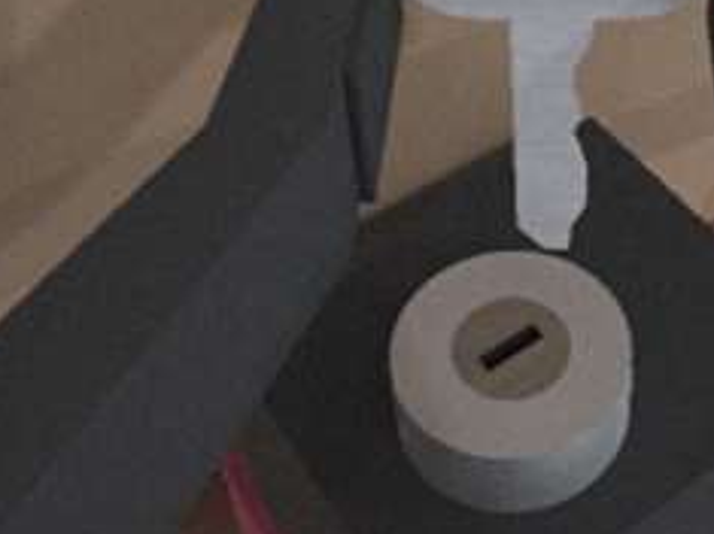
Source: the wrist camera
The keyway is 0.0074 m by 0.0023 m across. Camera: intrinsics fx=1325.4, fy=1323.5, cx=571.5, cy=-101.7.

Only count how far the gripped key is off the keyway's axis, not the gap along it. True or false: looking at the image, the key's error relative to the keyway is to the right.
True
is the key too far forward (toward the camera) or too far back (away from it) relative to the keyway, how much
too far forward, 7.1 mm
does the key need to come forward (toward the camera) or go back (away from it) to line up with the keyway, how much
back, 7.1 mm
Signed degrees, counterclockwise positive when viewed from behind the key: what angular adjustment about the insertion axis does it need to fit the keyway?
+37
